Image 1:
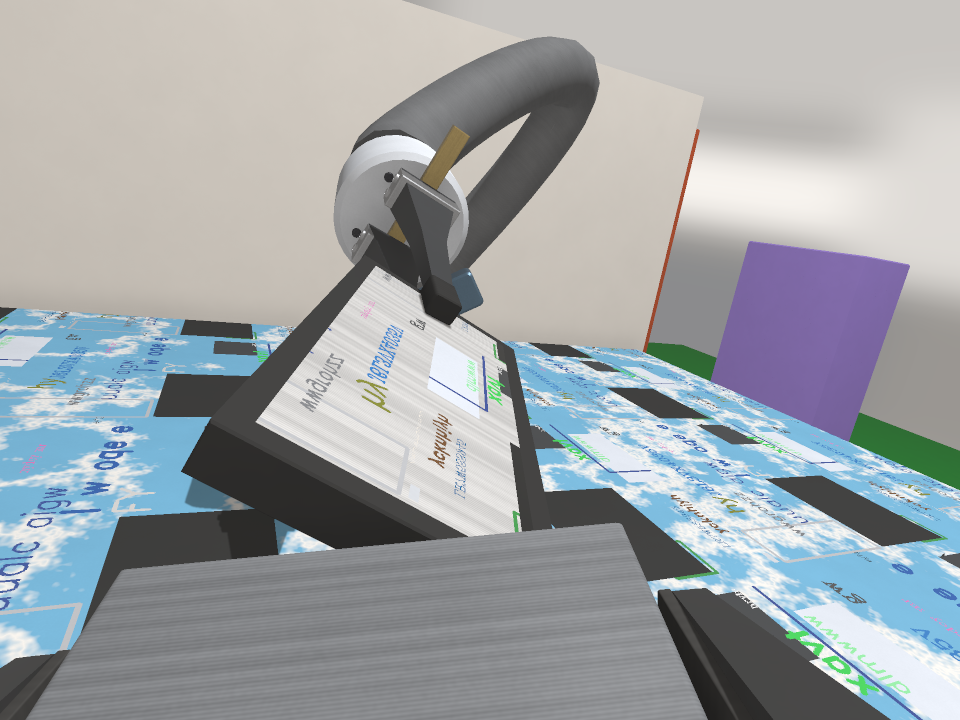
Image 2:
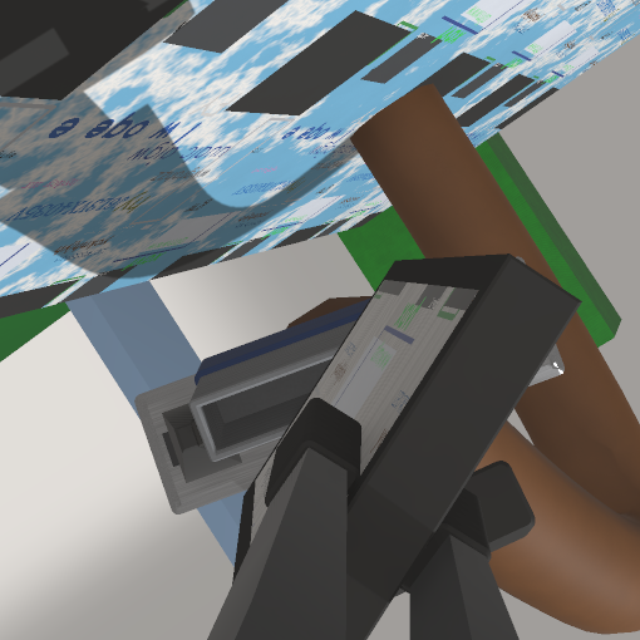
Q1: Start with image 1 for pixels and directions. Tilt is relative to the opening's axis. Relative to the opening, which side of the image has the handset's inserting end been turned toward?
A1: Left
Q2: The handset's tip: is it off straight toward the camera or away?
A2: Toward, by 4.2°.
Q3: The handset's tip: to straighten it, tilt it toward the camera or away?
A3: Away, by 4.2°.
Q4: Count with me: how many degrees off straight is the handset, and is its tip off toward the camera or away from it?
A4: 4.2 degrees, toward the camera.
